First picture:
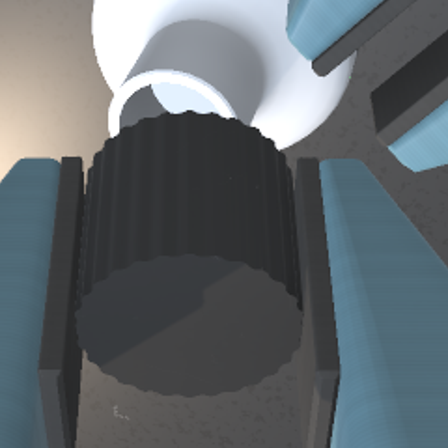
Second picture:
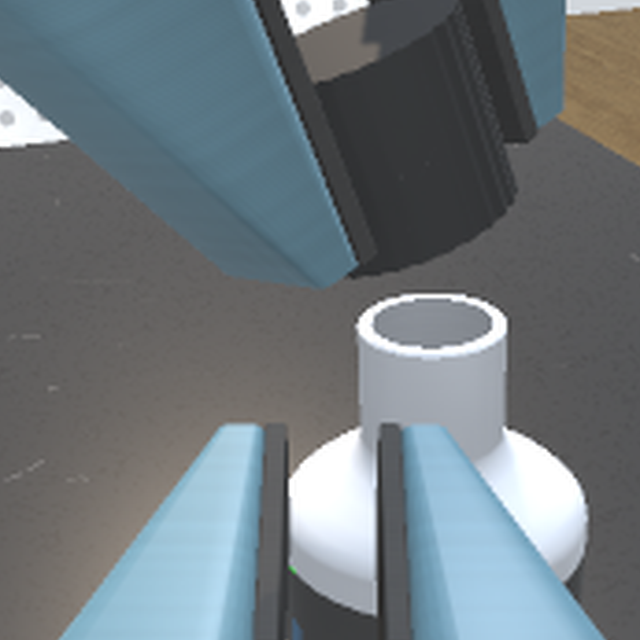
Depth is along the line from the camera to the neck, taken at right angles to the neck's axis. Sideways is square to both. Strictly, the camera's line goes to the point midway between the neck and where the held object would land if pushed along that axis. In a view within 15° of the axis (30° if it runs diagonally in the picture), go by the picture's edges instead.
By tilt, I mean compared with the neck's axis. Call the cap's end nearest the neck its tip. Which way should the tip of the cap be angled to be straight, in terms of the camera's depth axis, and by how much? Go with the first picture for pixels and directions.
Away from the camera, 6°

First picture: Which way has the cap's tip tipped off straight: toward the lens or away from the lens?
Toward the lens, by 6°.

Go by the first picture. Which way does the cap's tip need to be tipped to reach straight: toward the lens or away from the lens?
Away from the lens, by 6°.

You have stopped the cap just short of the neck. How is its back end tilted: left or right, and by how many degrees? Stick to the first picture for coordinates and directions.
Right, 17°

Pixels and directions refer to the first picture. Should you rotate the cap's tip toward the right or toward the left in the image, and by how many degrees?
Toward the right, 17°

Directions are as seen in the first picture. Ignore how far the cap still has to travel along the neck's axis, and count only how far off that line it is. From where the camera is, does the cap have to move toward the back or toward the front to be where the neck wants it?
back

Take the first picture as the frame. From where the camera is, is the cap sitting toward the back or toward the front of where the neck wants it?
front

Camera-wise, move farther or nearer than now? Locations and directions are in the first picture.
Farther

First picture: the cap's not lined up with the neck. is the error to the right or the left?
to the right

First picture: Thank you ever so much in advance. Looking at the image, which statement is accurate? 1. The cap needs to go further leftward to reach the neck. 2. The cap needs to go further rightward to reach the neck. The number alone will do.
1

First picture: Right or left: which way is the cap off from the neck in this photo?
It's off to the right.
